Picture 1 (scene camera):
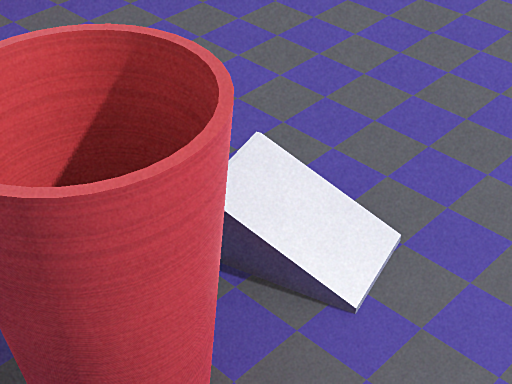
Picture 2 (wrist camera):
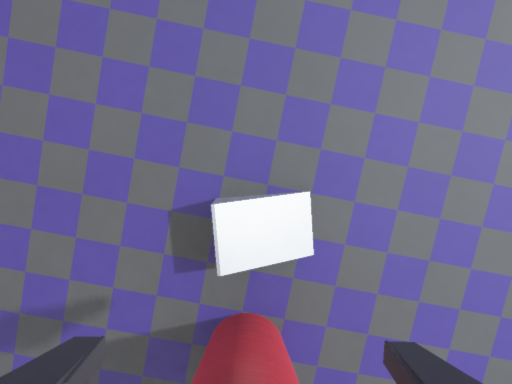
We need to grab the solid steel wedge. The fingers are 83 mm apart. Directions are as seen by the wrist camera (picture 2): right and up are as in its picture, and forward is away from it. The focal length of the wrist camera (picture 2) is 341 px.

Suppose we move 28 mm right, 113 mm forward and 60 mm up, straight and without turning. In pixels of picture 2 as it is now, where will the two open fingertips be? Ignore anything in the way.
(229, 169) and (360, 172)

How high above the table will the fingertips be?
14 mm

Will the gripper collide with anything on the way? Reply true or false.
false

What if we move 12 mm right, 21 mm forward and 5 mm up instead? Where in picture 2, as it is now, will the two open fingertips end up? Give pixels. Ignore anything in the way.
(165, 306) and (396, 310)

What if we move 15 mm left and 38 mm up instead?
(57, 218) and (335, 225)

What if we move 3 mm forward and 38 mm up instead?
(110, 217) and (379, 223)

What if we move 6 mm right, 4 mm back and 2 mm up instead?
(120, 347) and (407, 351)

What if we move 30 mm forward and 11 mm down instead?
(140, 340) and (354, 344)

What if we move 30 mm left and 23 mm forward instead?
(52, 318) and (279, 322)

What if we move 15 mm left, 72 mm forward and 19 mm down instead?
(138, 320) and (301, 323)
